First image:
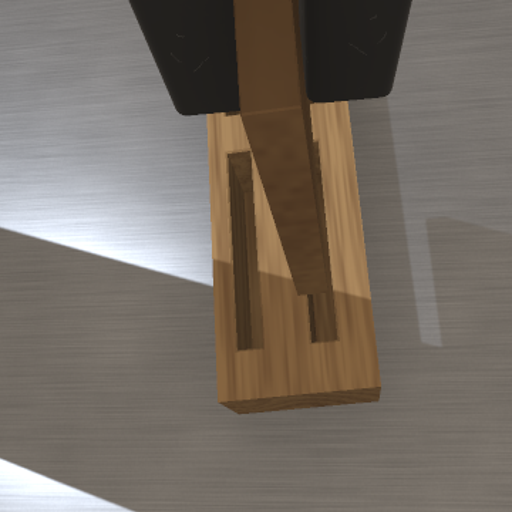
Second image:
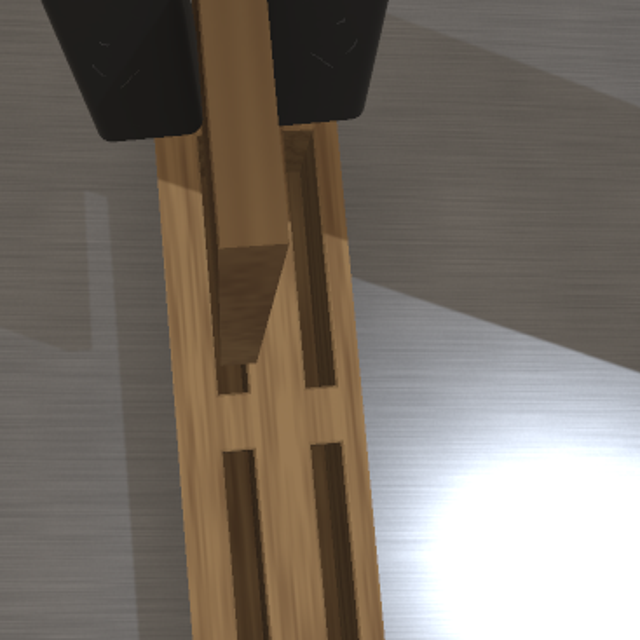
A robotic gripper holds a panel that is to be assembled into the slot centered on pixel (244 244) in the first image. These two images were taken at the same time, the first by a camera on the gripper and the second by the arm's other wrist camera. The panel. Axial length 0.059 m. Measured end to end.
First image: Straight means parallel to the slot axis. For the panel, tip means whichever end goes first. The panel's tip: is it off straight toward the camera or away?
Away, by 2°.
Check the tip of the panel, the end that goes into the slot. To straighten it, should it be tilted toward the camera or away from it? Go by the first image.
Toward the camera
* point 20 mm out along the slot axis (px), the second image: (323, 226)
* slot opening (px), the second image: (309, 256)
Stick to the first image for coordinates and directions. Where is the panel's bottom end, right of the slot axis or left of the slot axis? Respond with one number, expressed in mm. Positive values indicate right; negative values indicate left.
+19.9
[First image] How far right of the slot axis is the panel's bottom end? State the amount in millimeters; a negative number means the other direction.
+19.9
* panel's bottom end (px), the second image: (224, 196)
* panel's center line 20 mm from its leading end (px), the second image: (224, 138)
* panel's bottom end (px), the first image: (301, 161)
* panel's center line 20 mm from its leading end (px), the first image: (290, 101)
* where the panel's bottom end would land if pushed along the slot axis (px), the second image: (221, 260)
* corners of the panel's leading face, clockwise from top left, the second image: (194, 35), (228, 34), (256, 363), (220, 366)
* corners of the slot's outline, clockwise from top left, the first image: (227, 152), (250, 149), (262, 347), (236, 350)
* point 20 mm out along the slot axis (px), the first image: (227, 211)
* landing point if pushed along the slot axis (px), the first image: (316, 237)
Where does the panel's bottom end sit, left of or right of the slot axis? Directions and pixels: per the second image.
left
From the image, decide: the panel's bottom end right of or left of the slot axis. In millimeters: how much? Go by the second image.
19.6 mm left
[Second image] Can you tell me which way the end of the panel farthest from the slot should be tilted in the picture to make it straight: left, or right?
Right
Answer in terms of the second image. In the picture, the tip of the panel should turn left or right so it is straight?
left
